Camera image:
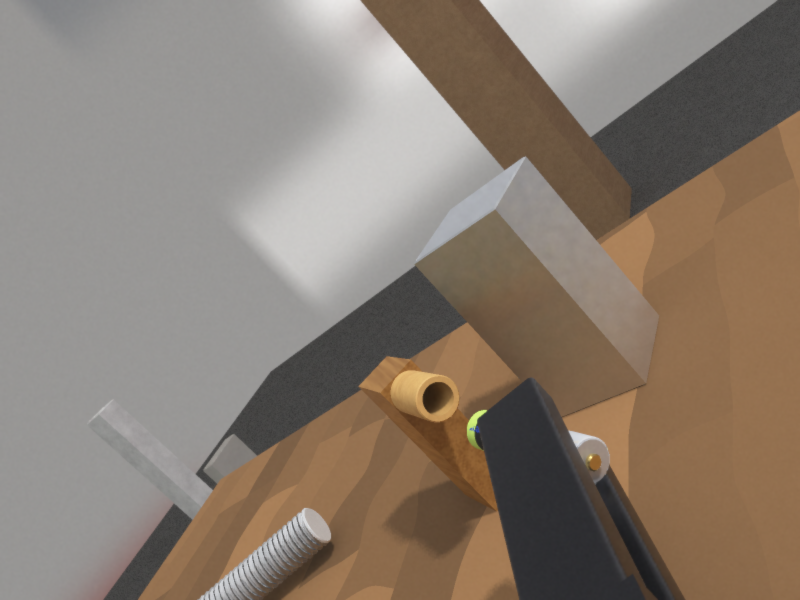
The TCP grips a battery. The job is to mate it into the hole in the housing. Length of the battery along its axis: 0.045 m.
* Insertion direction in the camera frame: [-0.33, 0.03, 0.95]
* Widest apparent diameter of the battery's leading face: 38 px
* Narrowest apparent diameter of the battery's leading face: 32 px
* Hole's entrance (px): [438, 398]
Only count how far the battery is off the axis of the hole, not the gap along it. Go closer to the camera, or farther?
Farther.
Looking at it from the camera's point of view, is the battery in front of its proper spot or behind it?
front
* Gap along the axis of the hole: 42 mm
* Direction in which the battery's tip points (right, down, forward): [-0.42, 0.00, 0.91]
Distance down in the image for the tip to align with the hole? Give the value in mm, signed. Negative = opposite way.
-5
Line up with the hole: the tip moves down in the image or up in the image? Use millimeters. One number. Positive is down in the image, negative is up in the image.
-5
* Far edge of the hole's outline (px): [453, 403]
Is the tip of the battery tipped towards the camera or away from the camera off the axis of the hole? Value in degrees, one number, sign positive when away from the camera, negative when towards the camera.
-6
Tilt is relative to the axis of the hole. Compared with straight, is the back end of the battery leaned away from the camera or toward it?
Away from the camera
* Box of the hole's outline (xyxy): [422, 381, 453, 415]
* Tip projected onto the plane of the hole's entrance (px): [426, 412]
